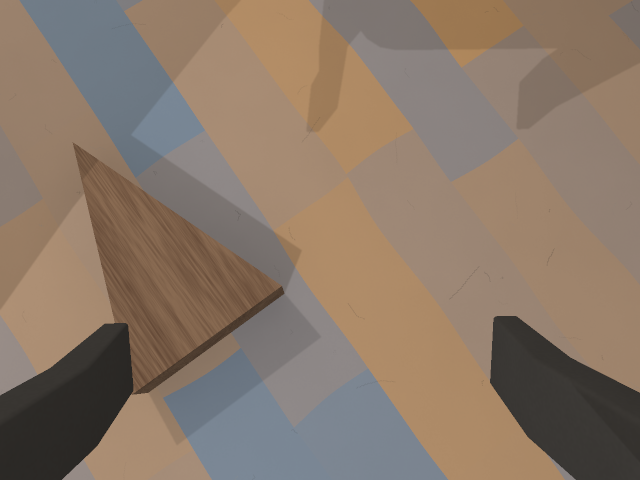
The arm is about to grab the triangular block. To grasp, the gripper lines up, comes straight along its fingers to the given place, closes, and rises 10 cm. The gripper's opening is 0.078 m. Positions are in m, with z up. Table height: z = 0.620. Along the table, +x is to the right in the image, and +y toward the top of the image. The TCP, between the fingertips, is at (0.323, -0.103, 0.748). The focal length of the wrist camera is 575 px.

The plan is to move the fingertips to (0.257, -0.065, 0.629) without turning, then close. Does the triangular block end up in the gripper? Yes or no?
No

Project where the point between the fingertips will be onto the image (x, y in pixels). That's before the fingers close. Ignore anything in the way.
(160, 273)
